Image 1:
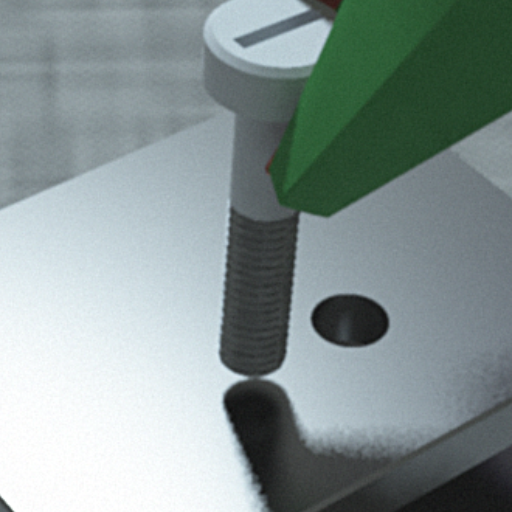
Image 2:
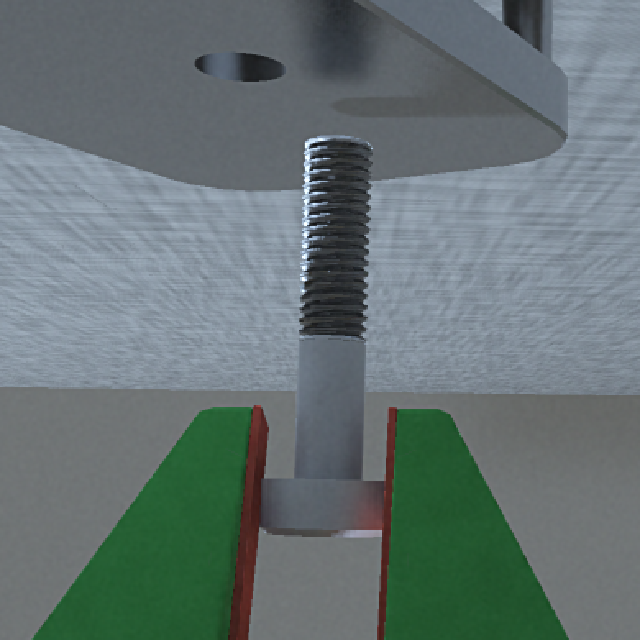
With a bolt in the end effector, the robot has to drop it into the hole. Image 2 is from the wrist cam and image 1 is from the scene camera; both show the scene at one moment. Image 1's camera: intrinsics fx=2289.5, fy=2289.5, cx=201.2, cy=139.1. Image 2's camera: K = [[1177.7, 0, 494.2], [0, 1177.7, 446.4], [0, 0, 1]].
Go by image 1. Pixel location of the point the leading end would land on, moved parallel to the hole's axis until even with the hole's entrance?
[250, 382]
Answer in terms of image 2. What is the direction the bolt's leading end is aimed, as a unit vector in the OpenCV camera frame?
[0.03, -1.00, 0.04]
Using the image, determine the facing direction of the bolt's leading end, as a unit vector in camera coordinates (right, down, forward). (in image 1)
[-0.05, 0.80, 0.60]
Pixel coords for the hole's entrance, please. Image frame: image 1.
[350, 320]
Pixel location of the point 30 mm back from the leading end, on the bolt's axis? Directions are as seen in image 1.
[275, 68]
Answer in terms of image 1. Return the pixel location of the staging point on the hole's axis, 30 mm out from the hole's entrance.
[373, 47]
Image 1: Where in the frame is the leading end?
[251, 355]
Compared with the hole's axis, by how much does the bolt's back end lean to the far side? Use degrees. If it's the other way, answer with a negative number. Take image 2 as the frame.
-2
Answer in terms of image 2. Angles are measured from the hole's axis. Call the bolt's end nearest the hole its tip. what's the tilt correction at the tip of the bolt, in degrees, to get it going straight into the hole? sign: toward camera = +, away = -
+2°
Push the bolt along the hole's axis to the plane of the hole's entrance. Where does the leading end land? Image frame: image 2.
[339, 107]
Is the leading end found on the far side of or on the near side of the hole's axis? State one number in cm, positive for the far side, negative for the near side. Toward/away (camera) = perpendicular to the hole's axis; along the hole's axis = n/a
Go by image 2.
+0.90
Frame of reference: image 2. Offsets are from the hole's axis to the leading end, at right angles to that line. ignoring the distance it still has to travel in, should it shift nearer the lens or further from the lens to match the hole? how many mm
nearer the lens, 9.0 mm
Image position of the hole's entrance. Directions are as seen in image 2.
[240, 67]
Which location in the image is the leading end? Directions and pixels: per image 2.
[338, 144]
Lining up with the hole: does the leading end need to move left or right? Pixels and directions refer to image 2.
left
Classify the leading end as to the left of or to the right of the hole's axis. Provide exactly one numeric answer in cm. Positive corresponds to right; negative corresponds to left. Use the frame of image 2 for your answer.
+0.80
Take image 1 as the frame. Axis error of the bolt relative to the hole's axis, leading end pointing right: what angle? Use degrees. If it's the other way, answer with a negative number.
-1
